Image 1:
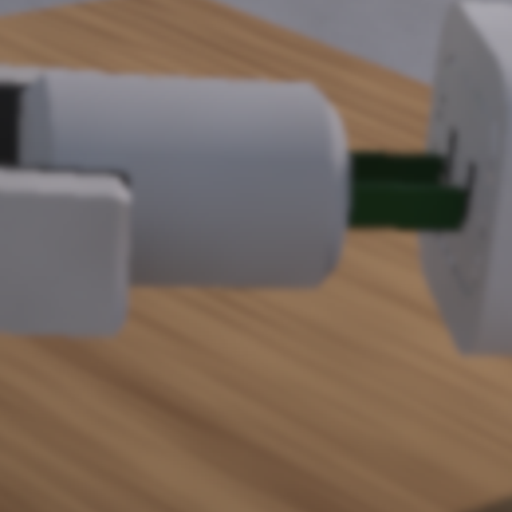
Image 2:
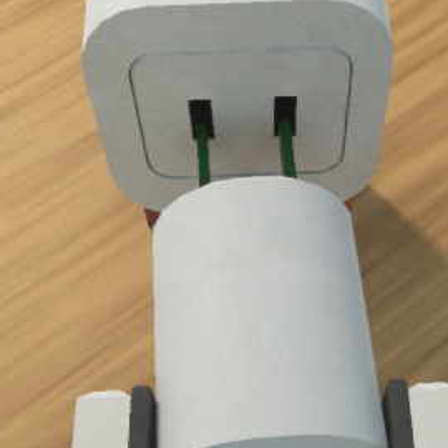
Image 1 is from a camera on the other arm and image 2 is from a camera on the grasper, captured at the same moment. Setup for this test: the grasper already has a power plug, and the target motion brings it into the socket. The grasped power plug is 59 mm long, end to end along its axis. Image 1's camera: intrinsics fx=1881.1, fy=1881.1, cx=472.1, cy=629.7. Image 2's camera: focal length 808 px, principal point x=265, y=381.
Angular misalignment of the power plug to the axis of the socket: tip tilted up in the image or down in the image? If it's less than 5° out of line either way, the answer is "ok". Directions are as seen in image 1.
ok

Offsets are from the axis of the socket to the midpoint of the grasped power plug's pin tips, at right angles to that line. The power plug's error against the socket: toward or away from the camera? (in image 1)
Away

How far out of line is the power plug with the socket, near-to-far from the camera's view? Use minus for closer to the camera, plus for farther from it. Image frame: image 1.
+1 mm

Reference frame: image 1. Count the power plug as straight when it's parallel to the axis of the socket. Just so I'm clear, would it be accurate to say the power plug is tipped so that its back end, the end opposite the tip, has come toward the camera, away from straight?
Yes

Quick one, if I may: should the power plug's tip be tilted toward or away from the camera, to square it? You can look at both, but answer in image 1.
Toward

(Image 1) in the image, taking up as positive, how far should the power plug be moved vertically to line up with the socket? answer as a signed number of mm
+3 mm

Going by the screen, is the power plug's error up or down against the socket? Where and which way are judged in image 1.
The error is down on the screen.

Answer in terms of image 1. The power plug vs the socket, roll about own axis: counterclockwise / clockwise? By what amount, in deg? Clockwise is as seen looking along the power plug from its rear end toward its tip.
0°
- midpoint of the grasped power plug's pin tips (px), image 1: x=453, y=192
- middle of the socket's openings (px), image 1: x=459, y=173
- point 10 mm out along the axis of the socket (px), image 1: x=390, y=170
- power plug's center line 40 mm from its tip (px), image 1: x=172, y=183
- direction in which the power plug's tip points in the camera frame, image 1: [0.96, -0.04, 0.29]
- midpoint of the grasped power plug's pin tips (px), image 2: x=243, y=134
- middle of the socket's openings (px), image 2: x=243, y=118
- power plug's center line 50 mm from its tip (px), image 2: x=269, y=428
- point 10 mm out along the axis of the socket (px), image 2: x=245, y=169
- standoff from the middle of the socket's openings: 0 mm
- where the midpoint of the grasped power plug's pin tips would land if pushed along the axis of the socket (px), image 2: x=243, y=132
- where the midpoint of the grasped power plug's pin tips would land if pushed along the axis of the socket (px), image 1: x=456, y=192
